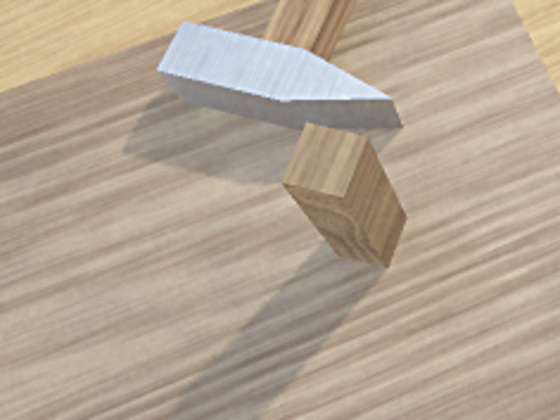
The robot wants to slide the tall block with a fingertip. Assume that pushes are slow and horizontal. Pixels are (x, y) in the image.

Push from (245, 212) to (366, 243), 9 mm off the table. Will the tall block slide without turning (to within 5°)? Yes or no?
No
